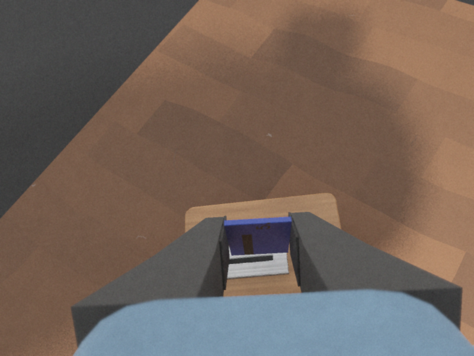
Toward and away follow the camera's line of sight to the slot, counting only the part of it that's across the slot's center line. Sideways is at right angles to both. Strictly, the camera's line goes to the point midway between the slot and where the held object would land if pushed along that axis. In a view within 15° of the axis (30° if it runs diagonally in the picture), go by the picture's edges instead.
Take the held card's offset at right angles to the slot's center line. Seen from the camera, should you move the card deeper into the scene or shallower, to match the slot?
Deeper
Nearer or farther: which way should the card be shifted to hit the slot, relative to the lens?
Farther
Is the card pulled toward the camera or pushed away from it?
pulled
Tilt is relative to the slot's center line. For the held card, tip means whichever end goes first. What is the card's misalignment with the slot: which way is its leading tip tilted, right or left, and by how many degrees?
Left, 5 degrees
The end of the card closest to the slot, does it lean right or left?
It leans left.
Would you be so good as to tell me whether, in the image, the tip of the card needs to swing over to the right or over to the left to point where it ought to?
It needs to swing 5° over to the right.
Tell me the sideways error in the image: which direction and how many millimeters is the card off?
Right, 6 mm
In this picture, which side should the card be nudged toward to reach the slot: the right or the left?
It should be nudged toward the left.
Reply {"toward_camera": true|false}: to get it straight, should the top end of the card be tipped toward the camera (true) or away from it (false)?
{"toward_camera": true}
